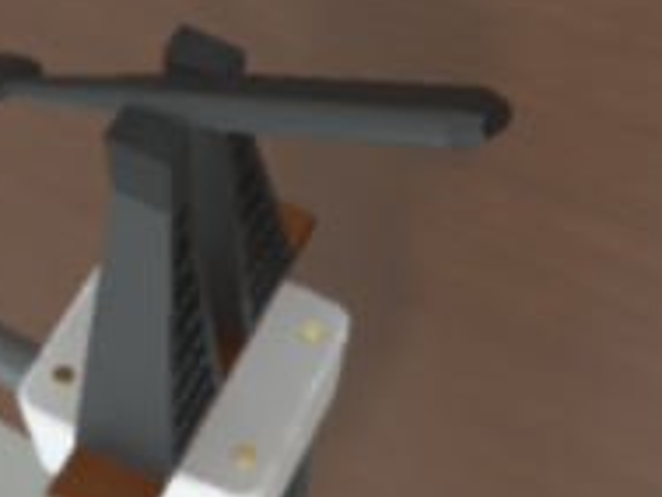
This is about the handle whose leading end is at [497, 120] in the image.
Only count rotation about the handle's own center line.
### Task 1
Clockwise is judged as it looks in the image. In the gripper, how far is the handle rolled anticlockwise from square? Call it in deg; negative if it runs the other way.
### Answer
-26
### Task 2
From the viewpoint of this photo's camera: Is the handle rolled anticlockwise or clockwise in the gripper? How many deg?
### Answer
26° clockwise
